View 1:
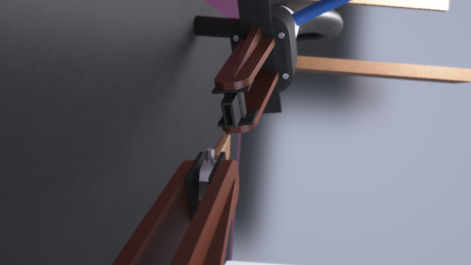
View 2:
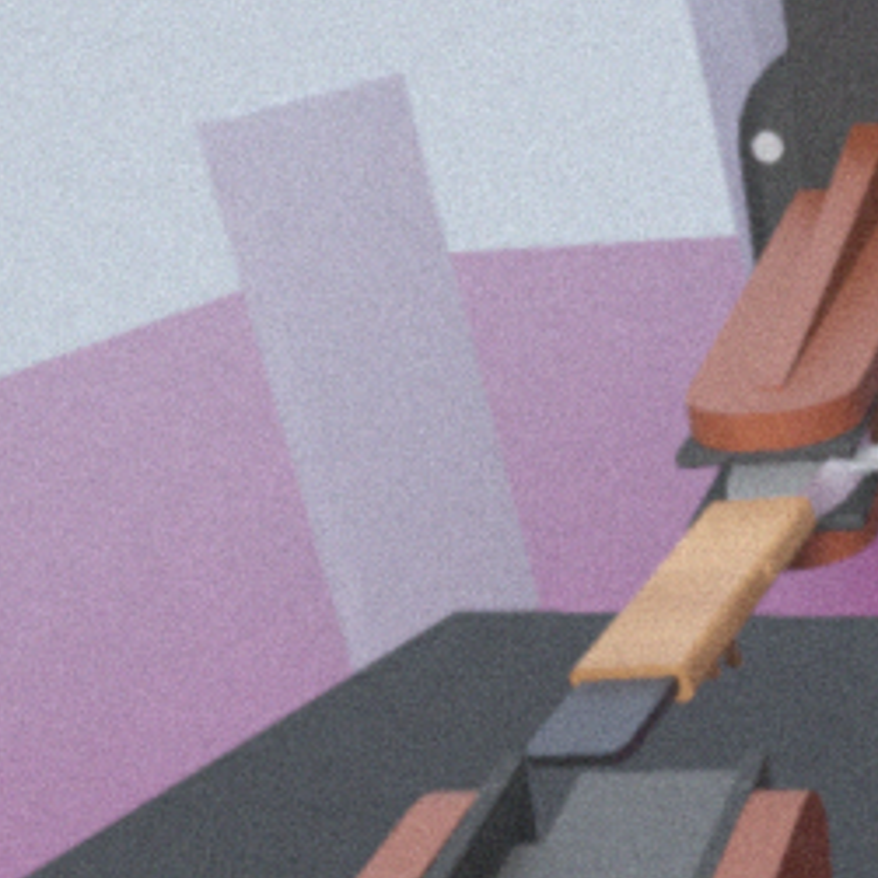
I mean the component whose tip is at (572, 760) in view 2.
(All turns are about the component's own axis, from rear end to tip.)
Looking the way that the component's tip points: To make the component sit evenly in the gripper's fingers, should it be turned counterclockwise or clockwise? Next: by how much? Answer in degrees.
6° counterclockwise

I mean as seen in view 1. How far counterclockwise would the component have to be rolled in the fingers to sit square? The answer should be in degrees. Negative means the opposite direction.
6

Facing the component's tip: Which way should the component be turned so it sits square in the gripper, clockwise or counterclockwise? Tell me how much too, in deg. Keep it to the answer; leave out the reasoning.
6° clockwise
